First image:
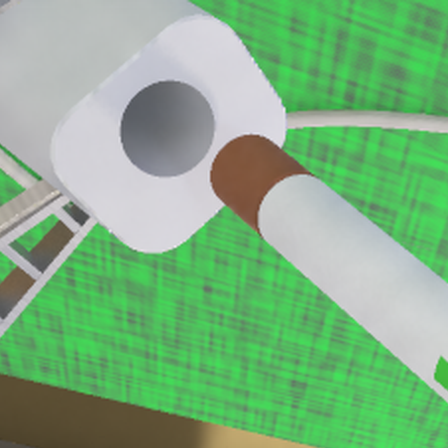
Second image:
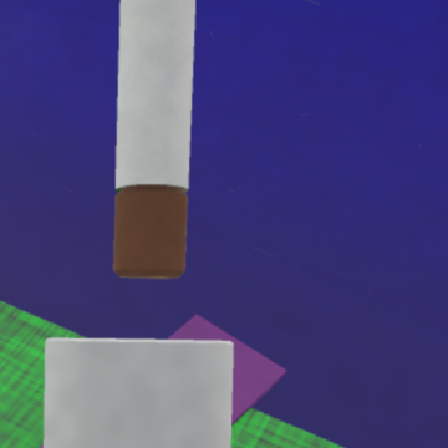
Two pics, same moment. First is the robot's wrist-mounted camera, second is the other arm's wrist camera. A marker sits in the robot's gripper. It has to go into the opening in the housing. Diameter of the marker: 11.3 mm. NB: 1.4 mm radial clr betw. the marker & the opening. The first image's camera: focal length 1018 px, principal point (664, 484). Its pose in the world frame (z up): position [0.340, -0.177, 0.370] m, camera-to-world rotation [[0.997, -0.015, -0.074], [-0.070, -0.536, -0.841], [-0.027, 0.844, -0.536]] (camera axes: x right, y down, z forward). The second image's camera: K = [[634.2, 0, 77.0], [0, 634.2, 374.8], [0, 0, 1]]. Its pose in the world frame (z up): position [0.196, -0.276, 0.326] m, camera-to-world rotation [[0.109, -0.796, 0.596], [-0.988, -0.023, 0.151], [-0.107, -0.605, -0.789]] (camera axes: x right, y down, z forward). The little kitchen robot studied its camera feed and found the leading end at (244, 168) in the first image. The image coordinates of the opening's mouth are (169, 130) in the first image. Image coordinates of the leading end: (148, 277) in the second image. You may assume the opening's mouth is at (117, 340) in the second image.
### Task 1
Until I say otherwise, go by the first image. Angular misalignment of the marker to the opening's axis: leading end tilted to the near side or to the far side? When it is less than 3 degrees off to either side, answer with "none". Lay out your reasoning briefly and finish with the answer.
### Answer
Leading end at (244, 168)
30 mm back along its center line: (365, 271)
If it were straight, that would be at (376, 260)
The difference has a component of 2.4 px to the near side
At about 5.51 px/mm, that's 2.4 / 5.51 = 0.4 mm
Its tail end leans asin(0.4 / 30) = 1° that way, so its leading end points to the far side
Answer: none
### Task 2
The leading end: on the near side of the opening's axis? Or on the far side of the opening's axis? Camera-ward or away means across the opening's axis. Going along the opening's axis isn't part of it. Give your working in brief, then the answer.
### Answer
The first image: leading end at (244, 168), opening at (169, 130)
The second image: leading end at (148, 277), opening at (117, 340)
Let g be the gap along the axis, d the offset away from the first image's camera, and s the offset downward in the first image
s ≈ -1.6 mm
In the first image it looks 10.4 mm out along the axis: 0.58 g + 0.81 d + 0.01 s = 10.4
In the second image it looks 10.0 mm out along the axis: 1.0 g + 0.01 s = 10.0
Solving: g = 10.0 mm, d = 5.7 mm
Answer: far side
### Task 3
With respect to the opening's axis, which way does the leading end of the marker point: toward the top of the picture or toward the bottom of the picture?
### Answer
up
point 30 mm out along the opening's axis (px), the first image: (296, 219)
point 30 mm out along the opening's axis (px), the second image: (121, 143)
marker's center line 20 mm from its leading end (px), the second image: (152, 147)
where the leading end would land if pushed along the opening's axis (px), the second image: (147, 340)
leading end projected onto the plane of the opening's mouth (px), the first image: (204, 141)
